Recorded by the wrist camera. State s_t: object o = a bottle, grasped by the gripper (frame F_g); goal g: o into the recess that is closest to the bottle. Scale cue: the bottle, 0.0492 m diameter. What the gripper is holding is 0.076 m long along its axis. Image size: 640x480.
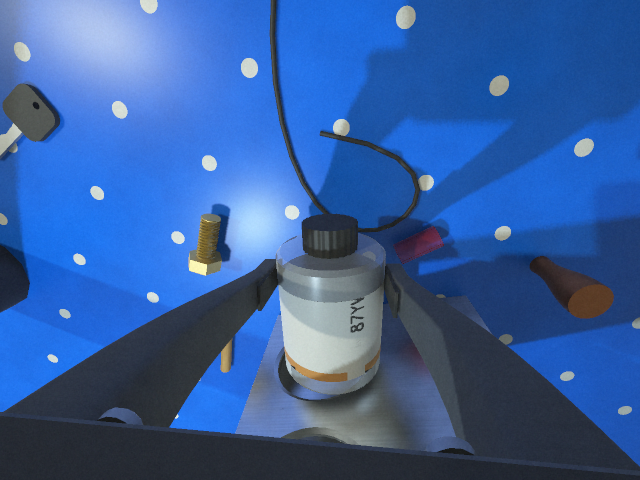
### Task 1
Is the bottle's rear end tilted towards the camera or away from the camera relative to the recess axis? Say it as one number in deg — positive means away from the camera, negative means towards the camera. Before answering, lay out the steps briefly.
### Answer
If it were straight, the bottle would be seen about 47° from end-on
It's seen about 46° from end-on
Its rear end leans 47 - 46 = 1° towards the camera, so its leading end points away from the camera
Final answer: -1
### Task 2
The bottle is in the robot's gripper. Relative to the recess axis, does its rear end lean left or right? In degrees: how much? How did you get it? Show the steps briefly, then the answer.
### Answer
Leading end at (332, 357)
50 mm back along its center line: (330, 273)
If it were straight, that would be at (314, 275)
The difference has a component of 16.3 px right
At about 2.13 px/mm, that's 16.3 / 2.13 = 7.7 mm
Its rear end leans asin(7.7 / 50) = 9° that way, so its leading end points left
Final answer: 9° right
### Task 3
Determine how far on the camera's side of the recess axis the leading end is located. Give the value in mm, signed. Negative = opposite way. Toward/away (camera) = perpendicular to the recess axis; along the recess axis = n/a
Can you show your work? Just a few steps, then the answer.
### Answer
Leading end at (332, 357), recess at (322, 357)
Gap along the axis ≈ 4.3 mm
Pushed straight in, it lands at (333, 363)
Its miss has a component of 8.5 px towards the camera
Scale that way ≈ 1.36 px/mm
Offset = 8.5 / 1.36 = 6.2 mm
Final answer: 6.2
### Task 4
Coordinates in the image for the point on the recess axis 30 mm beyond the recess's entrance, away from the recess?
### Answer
(311, 312)
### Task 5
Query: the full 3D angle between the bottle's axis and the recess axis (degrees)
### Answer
9
